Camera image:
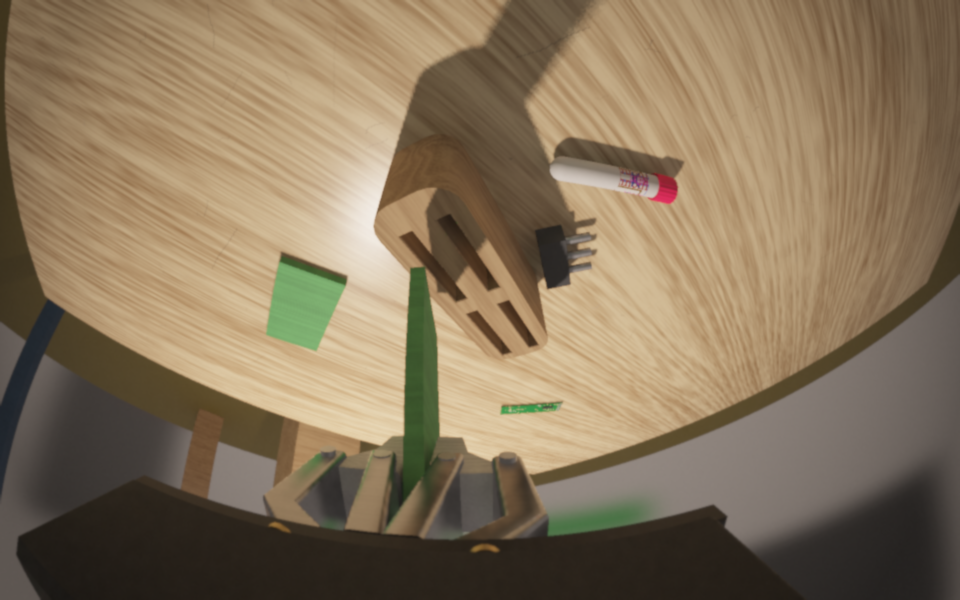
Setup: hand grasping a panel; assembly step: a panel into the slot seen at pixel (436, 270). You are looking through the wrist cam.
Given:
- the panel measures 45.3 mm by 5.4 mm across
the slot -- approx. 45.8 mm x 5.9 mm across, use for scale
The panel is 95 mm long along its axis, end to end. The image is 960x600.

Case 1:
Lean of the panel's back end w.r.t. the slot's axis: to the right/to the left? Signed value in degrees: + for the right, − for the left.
+2
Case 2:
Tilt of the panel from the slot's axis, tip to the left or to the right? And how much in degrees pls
2 degrees left
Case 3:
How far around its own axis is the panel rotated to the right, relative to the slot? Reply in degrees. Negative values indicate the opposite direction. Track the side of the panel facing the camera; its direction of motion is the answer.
+25
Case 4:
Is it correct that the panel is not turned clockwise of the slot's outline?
No
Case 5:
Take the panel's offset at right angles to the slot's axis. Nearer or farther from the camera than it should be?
farther
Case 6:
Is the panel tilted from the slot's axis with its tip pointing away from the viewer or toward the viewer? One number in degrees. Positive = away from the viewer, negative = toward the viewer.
+1
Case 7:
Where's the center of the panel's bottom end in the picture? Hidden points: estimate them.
(425, 306)
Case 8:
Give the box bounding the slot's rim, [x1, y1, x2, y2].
[399, 231, 467, 302]
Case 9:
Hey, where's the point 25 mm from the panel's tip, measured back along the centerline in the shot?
(424, 360)
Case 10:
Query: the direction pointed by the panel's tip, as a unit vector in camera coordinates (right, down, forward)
[-0.08, -0.76, 0.64]
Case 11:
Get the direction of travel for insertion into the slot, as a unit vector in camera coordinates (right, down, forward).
[-0.04, -0.78, 0.63]
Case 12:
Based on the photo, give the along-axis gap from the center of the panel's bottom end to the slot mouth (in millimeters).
15.3
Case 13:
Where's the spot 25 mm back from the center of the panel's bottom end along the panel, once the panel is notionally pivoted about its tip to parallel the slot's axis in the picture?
(422, 360)
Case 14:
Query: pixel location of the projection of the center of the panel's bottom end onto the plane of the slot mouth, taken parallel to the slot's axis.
(427, 278)
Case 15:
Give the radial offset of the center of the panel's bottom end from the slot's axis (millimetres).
6.5
